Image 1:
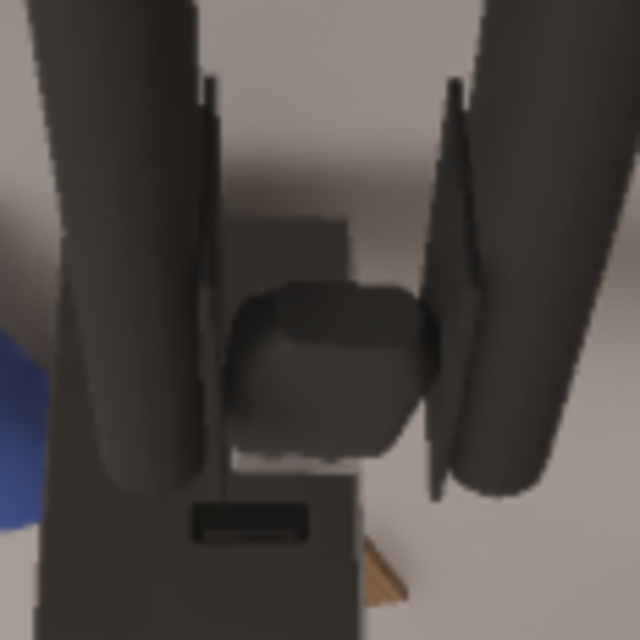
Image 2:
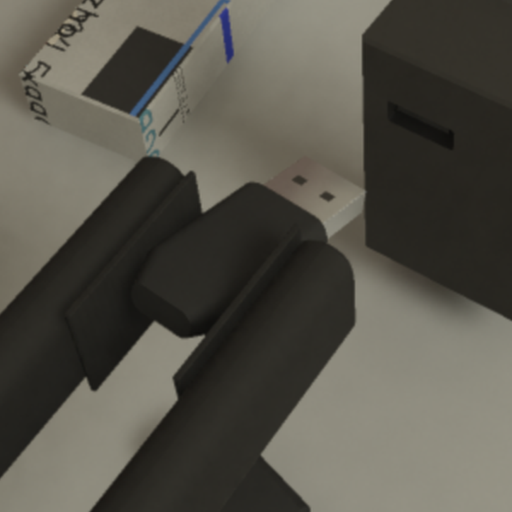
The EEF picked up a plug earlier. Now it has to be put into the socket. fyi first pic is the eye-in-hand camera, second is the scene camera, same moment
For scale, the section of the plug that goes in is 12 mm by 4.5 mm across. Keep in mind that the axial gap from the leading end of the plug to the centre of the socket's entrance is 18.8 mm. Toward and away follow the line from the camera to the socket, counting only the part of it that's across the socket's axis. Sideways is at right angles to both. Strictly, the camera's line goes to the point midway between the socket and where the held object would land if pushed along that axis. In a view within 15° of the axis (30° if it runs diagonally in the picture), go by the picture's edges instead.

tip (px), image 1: [295, 450]
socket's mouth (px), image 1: [249, 522]
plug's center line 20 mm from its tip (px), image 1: [318, 391]
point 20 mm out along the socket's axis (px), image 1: [248, 421]
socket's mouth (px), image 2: [420, 125]
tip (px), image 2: [333, 183]
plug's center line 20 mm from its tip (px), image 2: [252, 243]
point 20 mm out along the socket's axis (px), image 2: [354, 211]
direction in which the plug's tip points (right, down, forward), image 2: [0.58, -0.45, 0.68]
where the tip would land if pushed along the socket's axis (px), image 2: [396, 104]
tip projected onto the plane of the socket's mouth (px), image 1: [292, 544]

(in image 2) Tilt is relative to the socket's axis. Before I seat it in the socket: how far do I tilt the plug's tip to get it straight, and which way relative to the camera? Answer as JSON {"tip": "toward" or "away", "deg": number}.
{"tip": "toward", "deg": 14}
